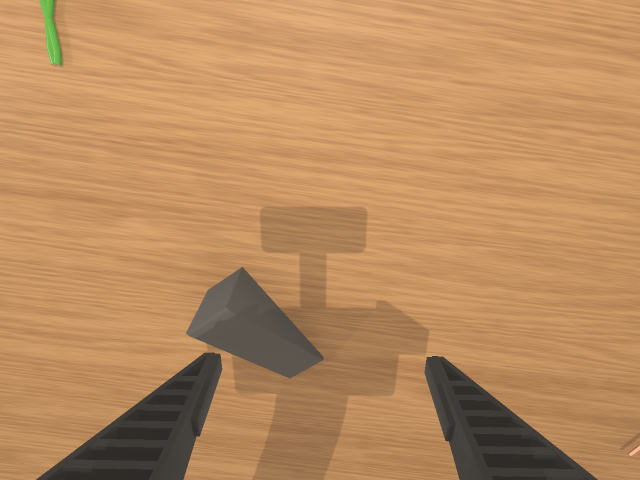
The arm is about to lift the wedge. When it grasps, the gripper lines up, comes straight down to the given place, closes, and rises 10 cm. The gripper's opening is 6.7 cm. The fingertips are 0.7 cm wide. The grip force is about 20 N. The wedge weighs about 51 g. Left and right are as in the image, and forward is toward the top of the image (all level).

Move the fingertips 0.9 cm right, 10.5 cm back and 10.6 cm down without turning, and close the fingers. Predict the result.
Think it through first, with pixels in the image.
Open fingertips: [287, 374] and [386, 376]
Their height above the table: 0.4 cm
Way in: a finger hits the wedge at [280, 374].
Answer: A finger hits the wedge on the way in.

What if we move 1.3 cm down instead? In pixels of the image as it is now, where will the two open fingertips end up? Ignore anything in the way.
[230, 336] and [417, 339]

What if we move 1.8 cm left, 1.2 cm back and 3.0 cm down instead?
[197, 332] and [360, 334]

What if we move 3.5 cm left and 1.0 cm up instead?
[100, 381] and [316, 385]
